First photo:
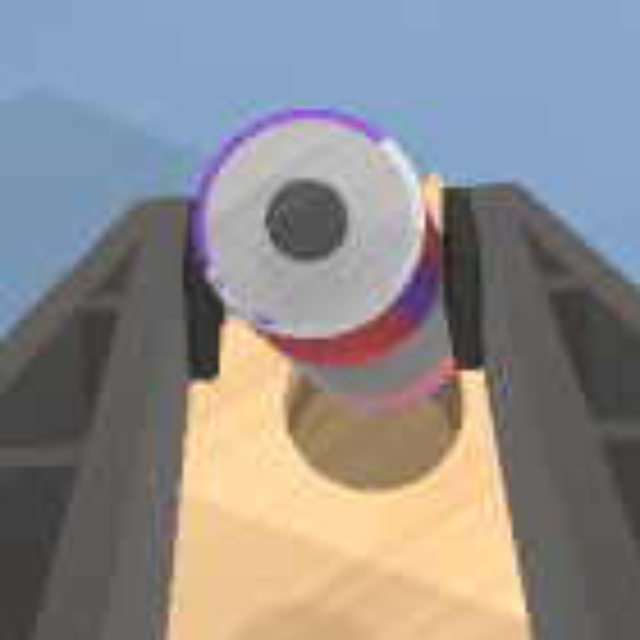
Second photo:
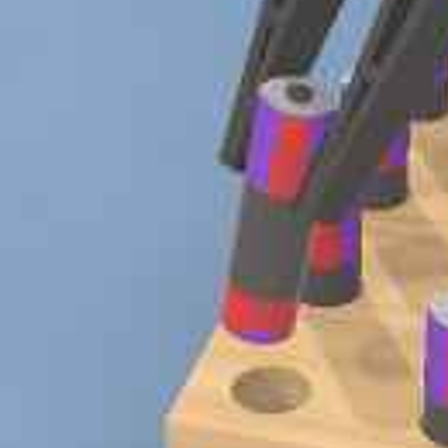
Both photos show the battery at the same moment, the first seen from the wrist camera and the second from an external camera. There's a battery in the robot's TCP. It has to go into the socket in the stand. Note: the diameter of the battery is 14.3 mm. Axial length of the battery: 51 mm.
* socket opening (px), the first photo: (374, 402)
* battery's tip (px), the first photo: (379, 321)
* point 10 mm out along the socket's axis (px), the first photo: (374, 377)
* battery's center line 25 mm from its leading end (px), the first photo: (348, 278)
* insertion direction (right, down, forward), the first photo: [-0.04, 0.23, 0.97]
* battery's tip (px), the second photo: (257, 323)
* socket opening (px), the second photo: (271, 389)
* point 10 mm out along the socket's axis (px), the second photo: (271, 346)
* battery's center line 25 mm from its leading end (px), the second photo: (277, 212)
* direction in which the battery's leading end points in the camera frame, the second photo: [-0.14, 0.84, 0.53]
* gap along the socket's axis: 16.4 mm
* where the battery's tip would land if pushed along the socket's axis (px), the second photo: (256, 394)
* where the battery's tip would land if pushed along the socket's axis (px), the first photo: (378, 366)
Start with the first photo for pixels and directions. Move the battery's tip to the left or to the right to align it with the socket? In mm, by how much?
0.3 mm left
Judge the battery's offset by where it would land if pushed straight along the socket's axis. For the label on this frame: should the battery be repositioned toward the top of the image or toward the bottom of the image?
Bottom
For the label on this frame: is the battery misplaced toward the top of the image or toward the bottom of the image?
Top
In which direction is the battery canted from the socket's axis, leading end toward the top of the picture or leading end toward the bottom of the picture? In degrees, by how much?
6° up
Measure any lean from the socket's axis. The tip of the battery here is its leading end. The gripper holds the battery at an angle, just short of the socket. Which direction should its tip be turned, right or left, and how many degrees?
Left, 5 degrees
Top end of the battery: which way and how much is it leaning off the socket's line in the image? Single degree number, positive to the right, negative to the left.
-5°
